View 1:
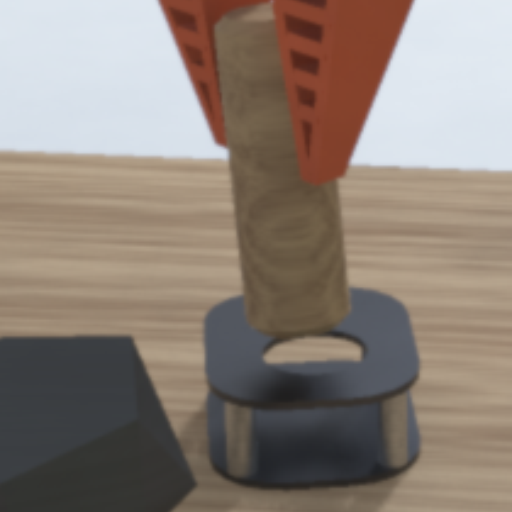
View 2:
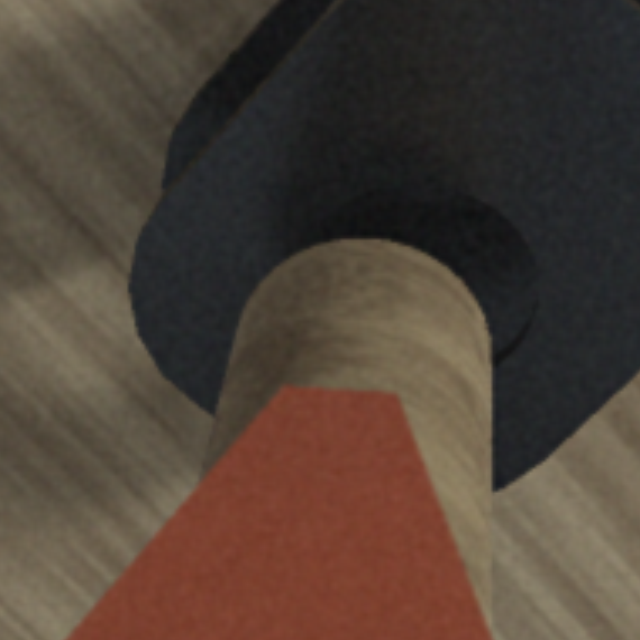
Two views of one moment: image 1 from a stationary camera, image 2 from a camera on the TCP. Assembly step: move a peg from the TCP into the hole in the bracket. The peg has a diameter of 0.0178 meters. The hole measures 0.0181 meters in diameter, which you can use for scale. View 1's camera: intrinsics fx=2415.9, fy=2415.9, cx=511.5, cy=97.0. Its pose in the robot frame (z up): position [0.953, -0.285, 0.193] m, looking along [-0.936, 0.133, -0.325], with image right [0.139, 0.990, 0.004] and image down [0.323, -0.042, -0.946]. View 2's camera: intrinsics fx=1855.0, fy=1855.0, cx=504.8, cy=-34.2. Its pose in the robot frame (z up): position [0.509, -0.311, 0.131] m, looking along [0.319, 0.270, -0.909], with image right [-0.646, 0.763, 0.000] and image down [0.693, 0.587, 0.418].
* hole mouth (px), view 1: (315, 351)
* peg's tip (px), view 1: (299, 324)
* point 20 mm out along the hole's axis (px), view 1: (312, 243)
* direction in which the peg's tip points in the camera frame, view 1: [0.08, 0.97, 0.24]
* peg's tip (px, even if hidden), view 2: (364, 340)
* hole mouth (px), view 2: (417, 289)
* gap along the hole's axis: 6.2 mm
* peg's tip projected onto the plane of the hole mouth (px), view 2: (370, 289)
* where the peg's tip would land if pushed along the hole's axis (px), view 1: (300, 357)
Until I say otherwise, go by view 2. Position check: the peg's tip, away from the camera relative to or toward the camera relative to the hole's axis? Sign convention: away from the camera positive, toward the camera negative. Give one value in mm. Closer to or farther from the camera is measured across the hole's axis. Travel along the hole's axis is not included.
0.4
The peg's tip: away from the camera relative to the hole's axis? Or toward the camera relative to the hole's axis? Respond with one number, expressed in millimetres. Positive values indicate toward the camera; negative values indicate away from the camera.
-0.4
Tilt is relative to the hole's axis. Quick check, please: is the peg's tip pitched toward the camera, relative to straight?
No
